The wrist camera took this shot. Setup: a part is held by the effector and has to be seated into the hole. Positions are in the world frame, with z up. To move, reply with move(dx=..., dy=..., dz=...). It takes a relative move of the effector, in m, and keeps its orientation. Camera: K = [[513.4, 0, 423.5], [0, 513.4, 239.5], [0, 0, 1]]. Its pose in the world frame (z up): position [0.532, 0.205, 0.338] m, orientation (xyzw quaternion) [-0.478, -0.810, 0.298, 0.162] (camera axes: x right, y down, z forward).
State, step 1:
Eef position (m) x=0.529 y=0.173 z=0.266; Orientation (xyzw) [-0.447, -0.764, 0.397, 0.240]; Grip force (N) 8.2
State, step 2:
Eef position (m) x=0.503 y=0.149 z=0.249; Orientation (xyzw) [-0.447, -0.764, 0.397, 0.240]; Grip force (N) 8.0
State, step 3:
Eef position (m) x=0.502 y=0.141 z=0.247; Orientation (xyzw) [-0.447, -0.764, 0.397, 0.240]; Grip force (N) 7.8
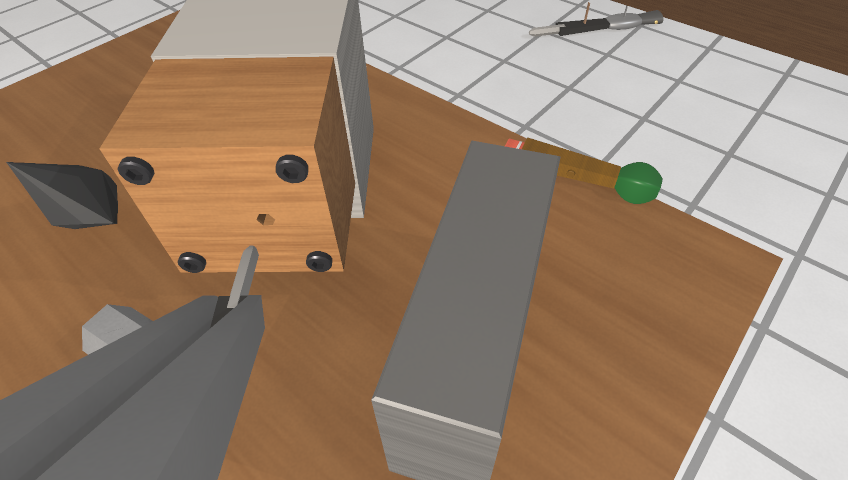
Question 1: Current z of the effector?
0.247 m
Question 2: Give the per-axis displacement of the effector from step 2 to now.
x=-0.001 y=-0.008 z=-0.002
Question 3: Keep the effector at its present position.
move(dx=0.000, dy=0.000, dz=0.000)
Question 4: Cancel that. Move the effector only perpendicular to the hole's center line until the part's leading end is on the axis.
move(dx=-0.001, dy=0.001, dz=0.000)
